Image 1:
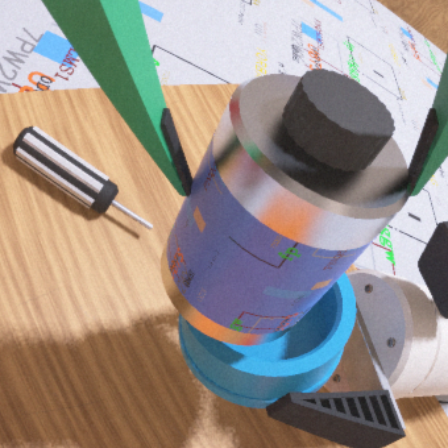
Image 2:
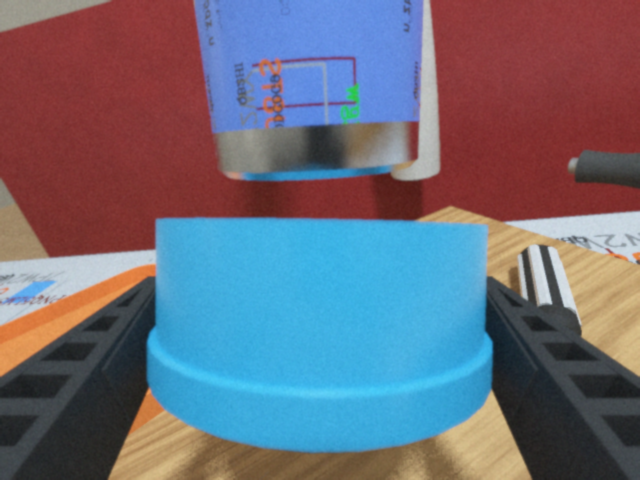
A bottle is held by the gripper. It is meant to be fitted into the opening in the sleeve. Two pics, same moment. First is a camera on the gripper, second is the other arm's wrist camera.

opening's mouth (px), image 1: [270, 295]
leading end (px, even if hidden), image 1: [233, 279]
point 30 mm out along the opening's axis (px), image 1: [280, 251]
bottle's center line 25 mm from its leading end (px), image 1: [257, 241]
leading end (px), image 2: [318, 168]
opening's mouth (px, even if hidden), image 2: [321, 223]
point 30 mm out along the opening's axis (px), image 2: [324, 104]
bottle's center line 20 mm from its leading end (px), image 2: [314, 97]
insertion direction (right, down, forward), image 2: [-0.02, 1.00, 0.03]
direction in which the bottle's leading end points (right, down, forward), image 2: [0.05, 0.95, 0.29]
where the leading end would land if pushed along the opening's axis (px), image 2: [317, 224]
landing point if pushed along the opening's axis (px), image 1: [230, 302]
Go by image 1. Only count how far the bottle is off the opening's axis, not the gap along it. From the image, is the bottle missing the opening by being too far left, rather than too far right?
Yes
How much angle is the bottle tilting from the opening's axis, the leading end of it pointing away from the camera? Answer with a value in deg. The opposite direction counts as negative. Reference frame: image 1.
-1.7
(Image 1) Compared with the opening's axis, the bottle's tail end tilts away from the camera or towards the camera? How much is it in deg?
1.7° away
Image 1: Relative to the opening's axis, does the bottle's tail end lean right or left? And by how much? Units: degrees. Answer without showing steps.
15.7° right
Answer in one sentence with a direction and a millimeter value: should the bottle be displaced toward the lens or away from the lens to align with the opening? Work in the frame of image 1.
It should be displaced 7.6 mm away from the lens.
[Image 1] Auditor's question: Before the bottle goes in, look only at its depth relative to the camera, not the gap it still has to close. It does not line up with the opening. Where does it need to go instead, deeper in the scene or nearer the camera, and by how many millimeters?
Deeper in the scene, 7.6 mm
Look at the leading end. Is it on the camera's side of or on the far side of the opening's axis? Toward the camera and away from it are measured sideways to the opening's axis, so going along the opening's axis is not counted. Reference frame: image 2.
far side
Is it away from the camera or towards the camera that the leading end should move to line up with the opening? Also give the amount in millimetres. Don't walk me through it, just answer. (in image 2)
17.6 mm towards
